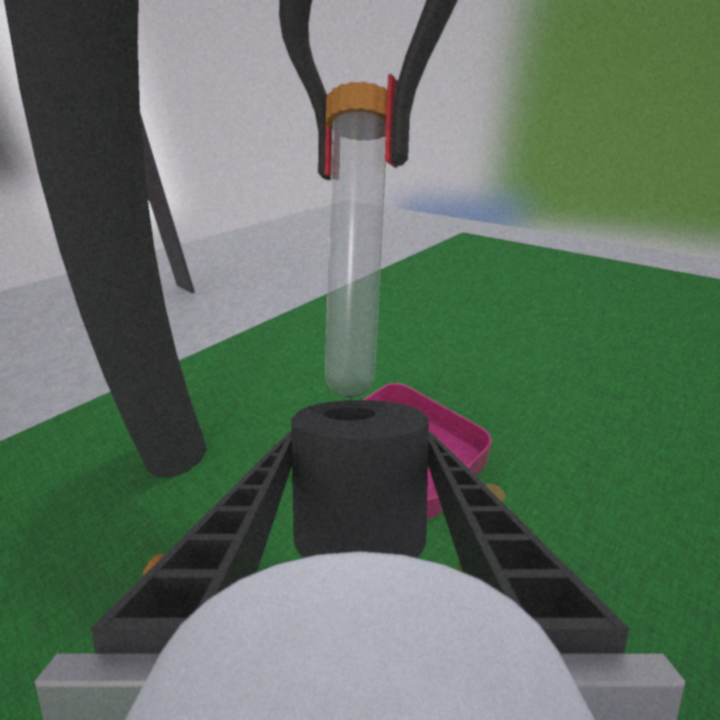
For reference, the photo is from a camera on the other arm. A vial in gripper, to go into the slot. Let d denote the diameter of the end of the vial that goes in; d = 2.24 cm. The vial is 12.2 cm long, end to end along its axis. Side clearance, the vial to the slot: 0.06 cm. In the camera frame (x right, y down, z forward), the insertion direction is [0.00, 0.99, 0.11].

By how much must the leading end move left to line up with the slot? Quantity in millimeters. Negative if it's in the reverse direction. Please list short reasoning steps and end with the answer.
Leading end at (349, 396), slot at (349, 413)
Gap along the axis ≈ 7.6 mm
Pushed straight in, it lands at (349, 413)
Its miss has a component of 0.5 px left
Scale that way ≈ 2.22 px/mm
Offset = 0.5 / 2.22 = 0.2 mm
=> -0.2
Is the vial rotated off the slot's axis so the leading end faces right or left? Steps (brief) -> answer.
Leading end at (349, 396)
50 mm back along its center line: (353, 283)
If it were straight, that would be at (348, 283)
The difference has a component of 5.1 px right
At about 2.32 px/mm, that's 5.1 / 2.32 = 2.2 mm
Its rear end leans asin(2.2 / 50) = 3° that way, so its leading end points left
=> left
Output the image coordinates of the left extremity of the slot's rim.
(323, 413)
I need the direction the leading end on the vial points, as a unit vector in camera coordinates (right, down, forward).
[-0.05, 0.99, 0.14]
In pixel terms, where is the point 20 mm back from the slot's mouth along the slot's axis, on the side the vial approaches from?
(349, 369)
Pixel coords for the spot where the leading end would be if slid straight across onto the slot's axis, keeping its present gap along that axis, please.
(349, 396)
